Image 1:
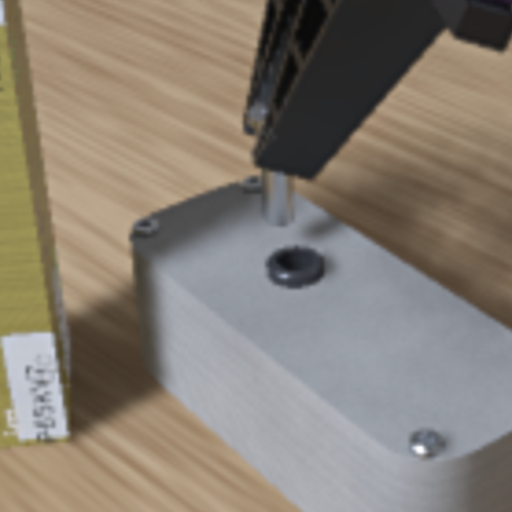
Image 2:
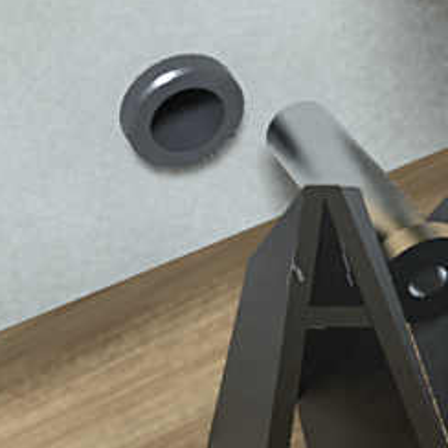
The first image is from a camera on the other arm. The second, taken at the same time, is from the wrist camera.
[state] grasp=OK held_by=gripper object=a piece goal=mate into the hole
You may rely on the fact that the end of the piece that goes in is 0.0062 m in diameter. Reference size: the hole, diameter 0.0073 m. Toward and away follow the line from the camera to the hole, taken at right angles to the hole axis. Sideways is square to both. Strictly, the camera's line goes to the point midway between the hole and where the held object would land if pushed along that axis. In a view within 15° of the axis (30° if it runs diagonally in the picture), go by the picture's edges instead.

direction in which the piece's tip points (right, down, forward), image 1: [0.09, 0.82, 0.57]
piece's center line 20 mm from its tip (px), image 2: (402, 250)
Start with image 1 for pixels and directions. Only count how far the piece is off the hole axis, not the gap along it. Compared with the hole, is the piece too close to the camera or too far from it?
Too far
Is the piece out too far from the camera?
Yes
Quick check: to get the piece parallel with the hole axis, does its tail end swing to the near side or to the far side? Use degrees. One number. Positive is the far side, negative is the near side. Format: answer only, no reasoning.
1
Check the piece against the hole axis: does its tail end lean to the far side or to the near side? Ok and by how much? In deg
near side, 1°
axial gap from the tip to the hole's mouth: 5 mm
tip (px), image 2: (298, 130)
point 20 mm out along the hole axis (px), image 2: (270, 243)
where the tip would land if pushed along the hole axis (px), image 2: (278, 105)
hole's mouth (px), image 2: (187, 120)
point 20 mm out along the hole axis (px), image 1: (292, 171)
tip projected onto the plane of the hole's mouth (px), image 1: (280, 238)
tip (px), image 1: (279, 218)
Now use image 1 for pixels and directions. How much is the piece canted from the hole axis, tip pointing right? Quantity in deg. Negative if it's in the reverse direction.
2
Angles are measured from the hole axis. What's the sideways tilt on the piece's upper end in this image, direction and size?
Left, 2°
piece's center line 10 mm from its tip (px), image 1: (275, 175)
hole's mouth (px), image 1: (295, 260)
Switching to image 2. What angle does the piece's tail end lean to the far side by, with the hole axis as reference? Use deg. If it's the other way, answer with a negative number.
-2
